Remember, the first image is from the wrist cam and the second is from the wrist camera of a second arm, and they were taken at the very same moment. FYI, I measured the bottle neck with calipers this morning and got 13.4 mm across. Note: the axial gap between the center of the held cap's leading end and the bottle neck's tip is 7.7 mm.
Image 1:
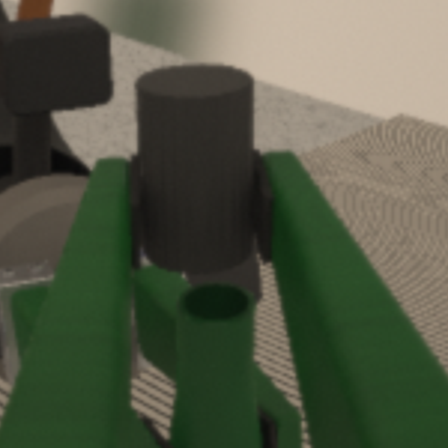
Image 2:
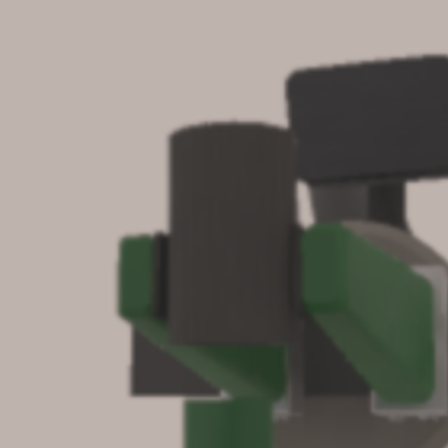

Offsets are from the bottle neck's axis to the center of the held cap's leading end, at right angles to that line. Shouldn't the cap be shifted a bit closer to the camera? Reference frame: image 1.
Yes
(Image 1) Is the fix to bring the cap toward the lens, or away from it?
Toward the lens, 5.4 mm.
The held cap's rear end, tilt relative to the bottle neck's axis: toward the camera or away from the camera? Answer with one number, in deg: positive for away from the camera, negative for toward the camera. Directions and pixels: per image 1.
+2.3
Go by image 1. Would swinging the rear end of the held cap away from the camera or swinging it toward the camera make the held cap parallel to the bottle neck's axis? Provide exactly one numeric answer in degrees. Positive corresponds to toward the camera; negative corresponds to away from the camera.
+2.3
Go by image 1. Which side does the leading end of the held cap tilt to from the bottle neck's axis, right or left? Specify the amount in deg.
0.7 deg right
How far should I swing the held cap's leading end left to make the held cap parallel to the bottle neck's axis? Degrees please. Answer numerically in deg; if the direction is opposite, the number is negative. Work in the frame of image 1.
+0.7
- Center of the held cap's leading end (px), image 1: (198, 247)
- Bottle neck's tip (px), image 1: (216, 301)
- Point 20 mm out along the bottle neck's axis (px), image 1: (216, 198)
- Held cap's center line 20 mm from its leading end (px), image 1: (195, 139)
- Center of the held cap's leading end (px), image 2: (234, 344)
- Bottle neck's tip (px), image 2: (228, 398)
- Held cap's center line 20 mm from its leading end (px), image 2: (233, 205)
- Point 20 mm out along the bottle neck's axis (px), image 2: (227, 265)
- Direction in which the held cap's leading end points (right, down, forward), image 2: [0.01, 1.00, 0.00]
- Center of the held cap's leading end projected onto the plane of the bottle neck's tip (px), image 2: (234, 398)
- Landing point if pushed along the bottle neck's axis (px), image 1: (198, 284)
